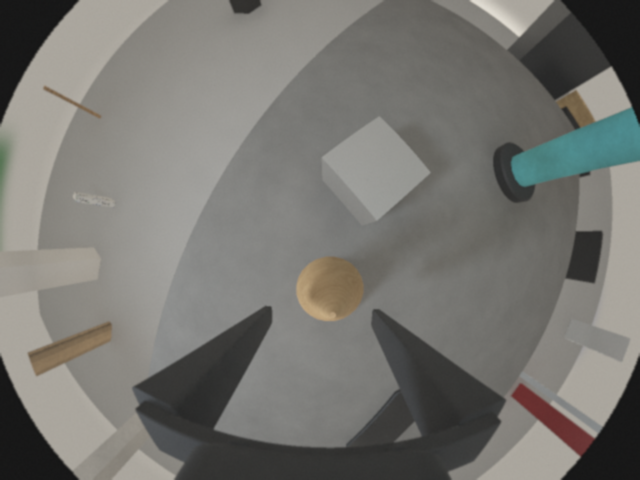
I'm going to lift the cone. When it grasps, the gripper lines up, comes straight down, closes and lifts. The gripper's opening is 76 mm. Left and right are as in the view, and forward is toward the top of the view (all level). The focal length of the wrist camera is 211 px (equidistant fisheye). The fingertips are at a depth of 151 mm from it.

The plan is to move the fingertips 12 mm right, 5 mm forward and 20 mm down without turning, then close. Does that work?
Yes

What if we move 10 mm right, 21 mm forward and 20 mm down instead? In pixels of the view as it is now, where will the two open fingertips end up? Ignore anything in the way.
(288, 283) and (378, 285)

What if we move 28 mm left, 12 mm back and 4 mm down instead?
(242, 323) and (335, 330)
